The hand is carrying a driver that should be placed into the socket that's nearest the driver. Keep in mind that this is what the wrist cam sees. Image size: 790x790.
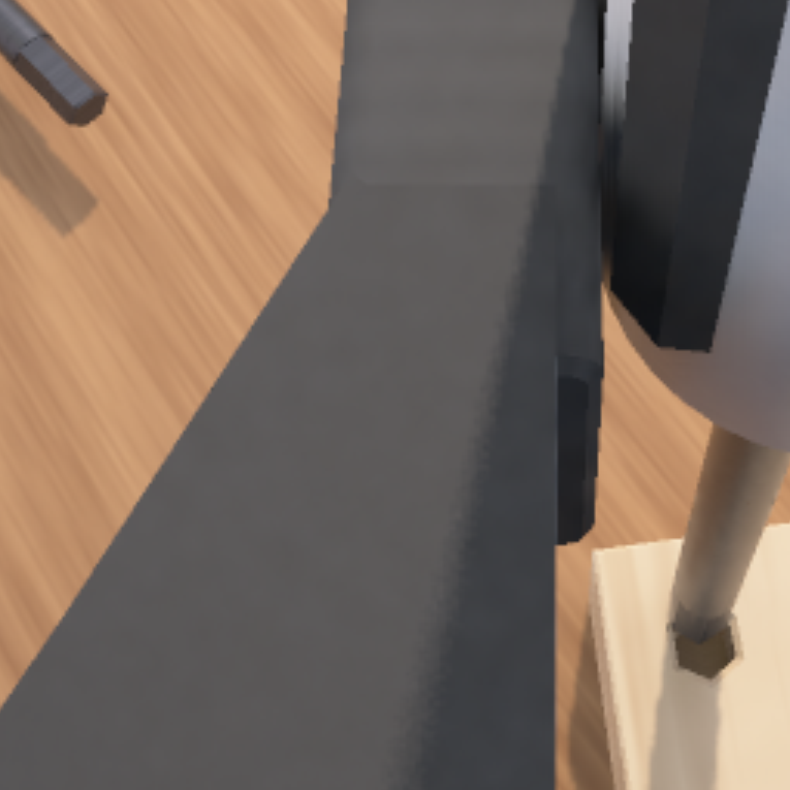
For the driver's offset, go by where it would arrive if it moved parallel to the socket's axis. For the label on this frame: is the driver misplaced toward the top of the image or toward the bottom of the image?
Top

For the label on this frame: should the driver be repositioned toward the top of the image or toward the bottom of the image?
Bottom

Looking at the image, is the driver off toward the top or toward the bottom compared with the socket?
It's off toward the top of the image.

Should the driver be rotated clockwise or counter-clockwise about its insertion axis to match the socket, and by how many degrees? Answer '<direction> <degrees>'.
counter-clockwise 8

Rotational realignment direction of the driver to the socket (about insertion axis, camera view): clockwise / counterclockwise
counterclockwise
